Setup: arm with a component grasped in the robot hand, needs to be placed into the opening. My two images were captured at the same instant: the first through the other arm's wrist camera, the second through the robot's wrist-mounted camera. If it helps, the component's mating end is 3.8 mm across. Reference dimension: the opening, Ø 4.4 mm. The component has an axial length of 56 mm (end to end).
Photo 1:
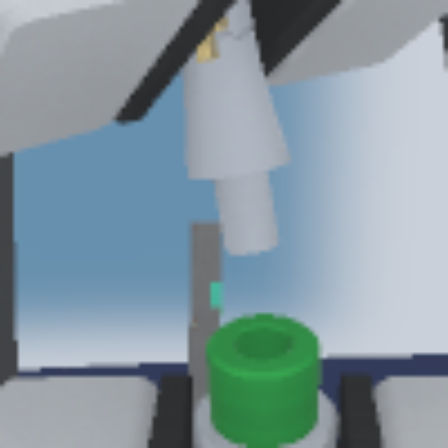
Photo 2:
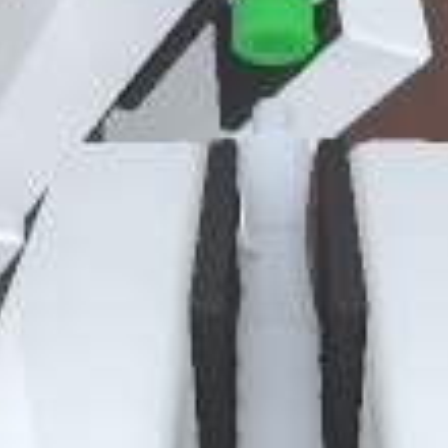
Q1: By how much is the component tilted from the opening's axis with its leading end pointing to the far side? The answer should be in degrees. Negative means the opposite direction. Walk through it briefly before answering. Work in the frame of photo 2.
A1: If it were straight, the component would be seen about 66° from end-on
It's seen about 48° from end-on
Its tail end leans 66 - 48 = 18° to the near side, so its leading end points to the far side
So: 18

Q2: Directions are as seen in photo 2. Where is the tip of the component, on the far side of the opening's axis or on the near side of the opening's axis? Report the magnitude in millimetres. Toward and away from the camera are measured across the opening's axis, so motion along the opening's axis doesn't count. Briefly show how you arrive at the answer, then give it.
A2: Photo 2: leading end at x=272, y=110, opening at x=273, y=47
Photo 1: leading end at x=252, y=247, opening at x=263, y=341
Let g be the gap along the axis, d the offset away from photo 2's camera, and s the offset to the right in photo 2
s ≈ 0.0 mm
In photo 2 it looks 6.1 mm out along the axis: 0.88 g + 0.47 d = 6.1
In photo 1 it looks 6.8 mm out along the axis: 0.83 g - 0.48 d + 0.28 s = 6.8
Solving: g = 7.5 mm, d = -1.1 mm
So: Near side, 1.1 mm

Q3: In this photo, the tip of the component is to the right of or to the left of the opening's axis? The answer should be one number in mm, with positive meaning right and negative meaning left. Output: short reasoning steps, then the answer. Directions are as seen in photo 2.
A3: Leading end at x=272, y=110, opening at x=273, y=47
Gap along the axis ≈ 7.5 mm
Pushed straight in, it lands at x=273, y=42
Its miss has a component of 0.1 px left
Scale that way ≈ 9.86 px/mm
Offset = 0.1 / 9.86 = 0.0 mm
So: 0.0

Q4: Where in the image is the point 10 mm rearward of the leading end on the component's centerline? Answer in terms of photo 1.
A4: x=228, y=110

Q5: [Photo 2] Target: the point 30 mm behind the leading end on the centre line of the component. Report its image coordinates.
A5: x=279, y=389

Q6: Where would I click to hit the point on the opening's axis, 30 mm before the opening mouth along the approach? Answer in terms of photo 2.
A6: x=272, y=339

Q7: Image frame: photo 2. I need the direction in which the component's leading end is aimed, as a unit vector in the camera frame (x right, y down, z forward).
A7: [-0.02, -0.81, 0.58]

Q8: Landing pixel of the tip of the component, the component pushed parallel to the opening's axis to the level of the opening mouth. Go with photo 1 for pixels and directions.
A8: x=255, y=334

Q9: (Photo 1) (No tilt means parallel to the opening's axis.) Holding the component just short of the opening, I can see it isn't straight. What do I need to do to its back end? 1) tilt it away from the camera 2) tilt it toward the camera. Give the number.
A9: 2
